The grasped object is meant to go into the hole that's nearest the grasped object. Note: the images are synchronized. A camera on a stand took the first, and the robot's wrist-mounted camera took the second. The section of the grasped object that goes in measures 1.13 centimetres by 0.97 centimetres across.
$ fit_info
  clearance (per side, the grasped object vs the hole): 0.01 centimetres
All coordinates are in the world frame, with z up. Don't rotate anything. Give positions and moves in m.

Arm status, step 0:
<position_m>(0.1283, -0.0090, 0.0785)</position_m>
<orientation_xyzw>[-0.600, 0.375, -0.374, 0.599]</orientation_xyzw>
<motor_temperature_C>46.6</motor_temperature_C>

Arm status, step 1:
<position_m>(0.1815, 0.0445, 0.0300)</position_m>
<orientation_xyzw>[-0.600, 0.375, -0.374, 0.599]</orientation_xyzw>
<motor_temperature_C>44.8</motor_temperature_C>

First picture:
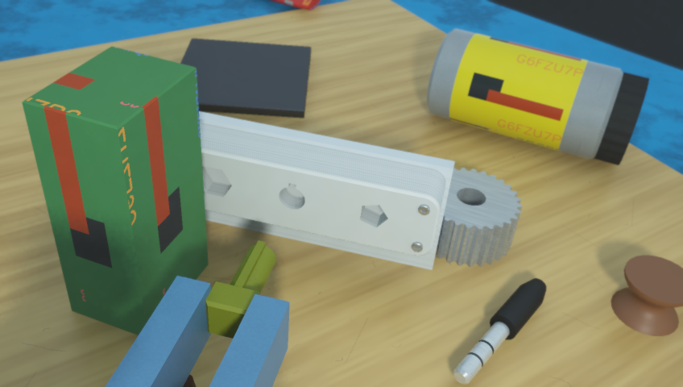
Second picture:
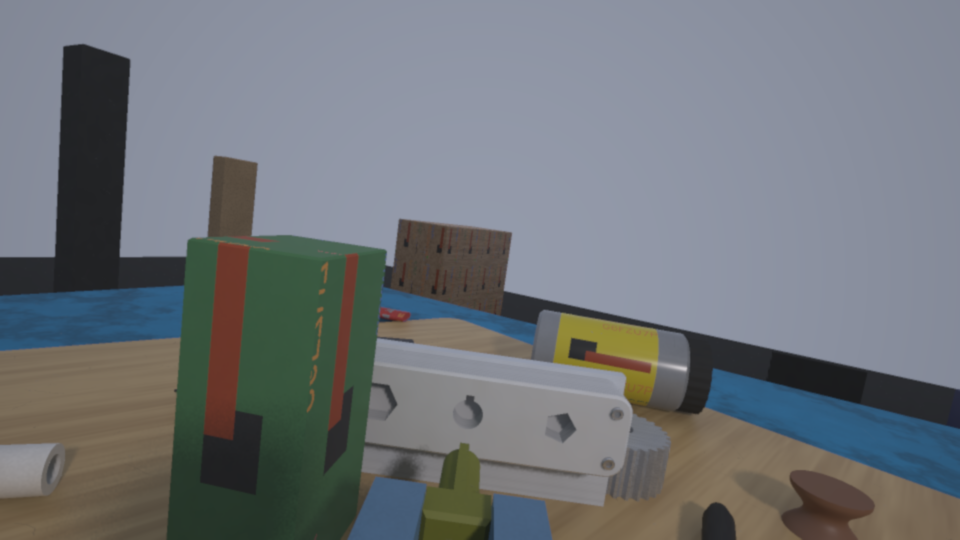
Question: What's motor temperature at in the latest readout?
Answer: 44.8 C
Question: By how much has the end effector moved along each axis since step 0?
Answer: (0.0532, 0.0535, -0.0485)
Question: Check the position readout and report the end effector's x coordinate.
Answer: 0.1815 m
